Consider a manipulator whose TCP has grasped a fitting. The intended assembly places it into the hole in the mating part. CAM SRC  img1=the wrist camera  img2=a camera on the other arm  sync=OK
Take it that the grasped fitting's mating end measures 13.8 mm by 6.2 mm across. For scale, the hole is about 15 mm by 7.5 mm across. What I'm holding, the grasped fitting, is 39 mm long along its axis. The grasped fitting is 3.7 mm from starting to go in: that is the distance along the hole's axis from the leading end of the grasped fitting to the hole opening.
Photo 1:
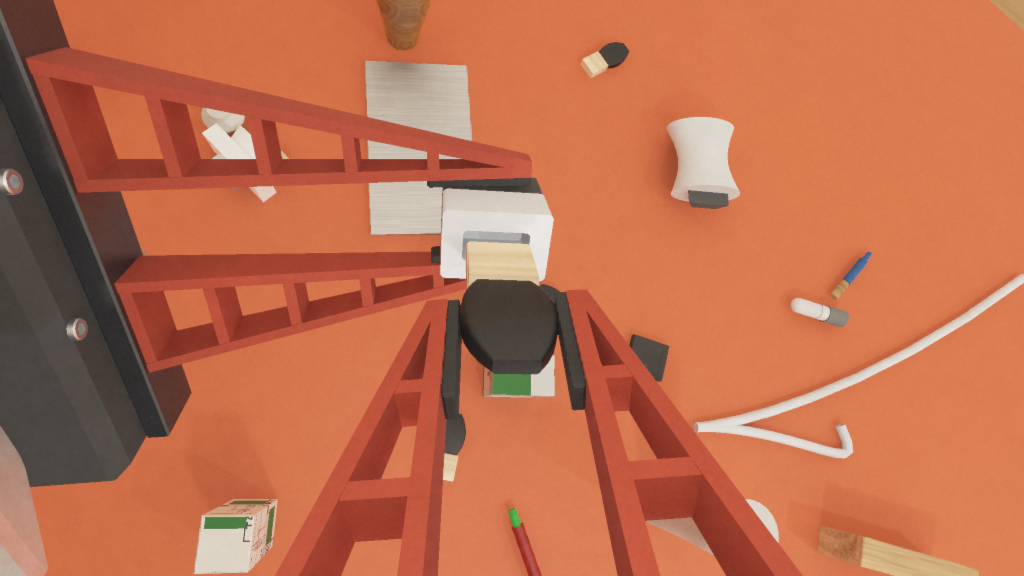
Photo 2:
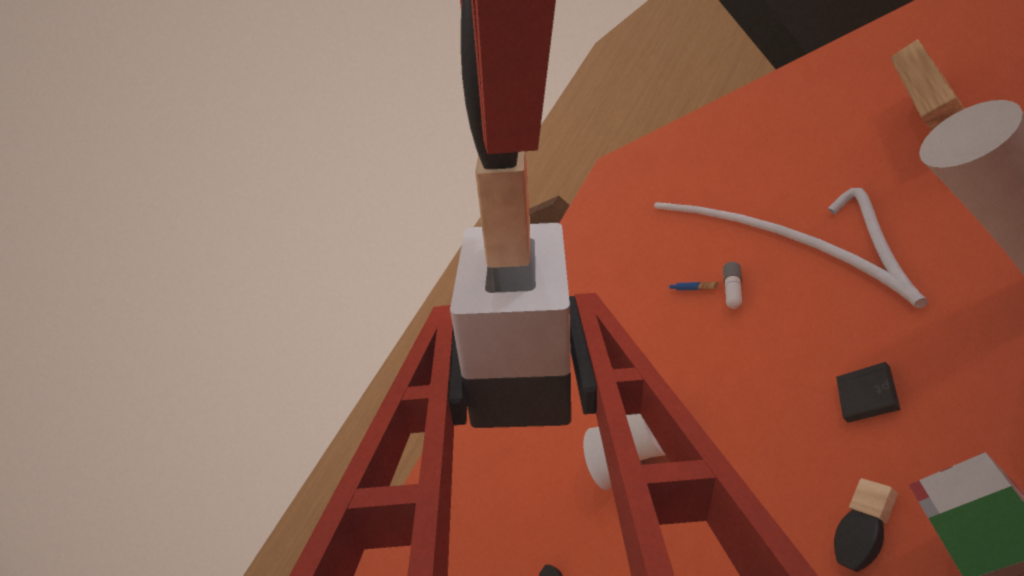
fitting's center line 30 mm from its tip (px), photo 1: (511, 335)
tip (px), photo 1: (497, 254)
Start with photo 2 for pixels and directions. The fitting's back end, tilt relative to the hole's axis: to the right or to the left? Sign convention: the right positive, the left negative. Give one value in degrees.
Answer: 0
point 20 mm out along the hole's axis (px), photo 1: (504, 293)
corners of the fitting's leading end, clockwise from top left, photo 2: (492, 222), (529, 220), (529, 265), (487, 267)
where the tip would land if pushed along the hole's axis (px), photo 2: (511, 263)
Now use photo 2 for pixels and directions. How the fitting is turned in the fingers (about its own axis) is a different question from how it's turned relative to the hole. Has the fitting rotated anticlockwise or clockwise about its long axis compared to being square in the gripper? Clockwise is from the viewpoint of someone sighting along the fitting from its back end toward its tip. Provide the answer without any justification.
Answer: clockwise
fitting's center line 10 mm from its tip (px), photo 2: (504, 182)
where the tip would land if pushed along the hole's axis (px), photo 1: (496, 247)
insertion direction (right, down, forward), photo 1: [-0.10, -0.52, 0.85]
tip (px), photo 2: (509, 242)
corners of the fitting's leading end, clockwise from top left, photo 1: (468, 241), (528, 244), (525, 267), (466, 265)
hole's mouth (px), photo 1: (496, 247)
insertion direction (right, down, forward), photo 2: [0.08, 0.81, 0.58]
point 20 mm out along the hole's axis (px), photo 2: (500, 139)
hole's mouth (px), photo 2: (511, 263)
